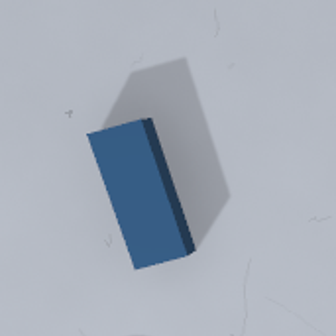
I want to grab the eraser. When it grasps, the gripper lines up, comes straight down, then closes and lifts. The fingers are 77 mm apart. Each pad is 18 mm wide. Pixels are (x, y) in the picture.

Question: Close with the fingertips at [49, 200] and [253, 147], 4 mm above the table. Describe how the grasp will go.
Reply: It's held firmly, and lifts cleanly.
